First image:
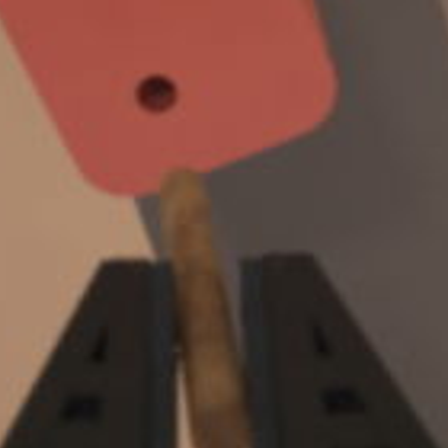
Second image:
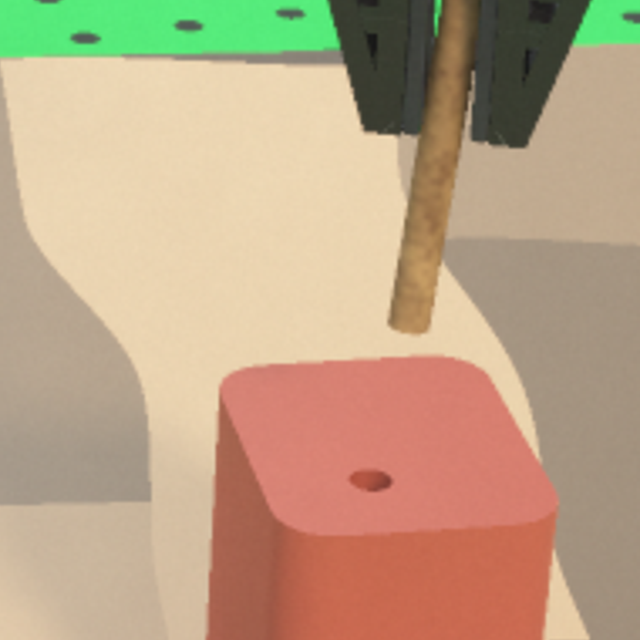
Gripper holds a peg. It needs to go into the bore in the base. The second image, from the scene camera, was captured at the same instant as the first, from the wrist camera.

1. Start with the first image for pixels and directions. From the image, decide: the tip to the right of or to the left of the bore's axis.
right

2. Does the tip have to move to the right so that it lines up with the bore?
no

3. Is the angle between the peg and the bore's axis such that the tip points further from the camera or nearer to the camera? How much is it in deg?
further, 6 degrees

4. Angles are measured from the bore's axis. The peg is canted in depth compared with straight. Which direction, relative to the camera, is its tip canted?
Away from the camera
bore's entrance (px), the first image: [156, 94]
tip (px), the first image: [181, 188]
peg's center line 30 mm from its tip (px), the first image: [211, 372]
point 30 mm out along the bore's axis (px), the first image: [152, 253]
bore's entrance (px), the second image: [370, 480]
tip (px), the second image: [408, 326]
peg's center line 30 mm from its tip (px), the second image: [454, 53]
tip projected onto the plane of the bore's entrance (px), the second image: [395, 484]
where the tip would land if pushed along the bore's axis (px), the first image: [180, 95]

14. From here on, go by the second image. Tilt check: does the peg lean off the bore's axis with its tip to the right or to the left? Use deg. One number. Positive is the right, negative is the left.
-5

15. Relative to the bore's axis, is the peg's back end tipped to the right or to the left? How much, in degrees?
right, 5 degrees
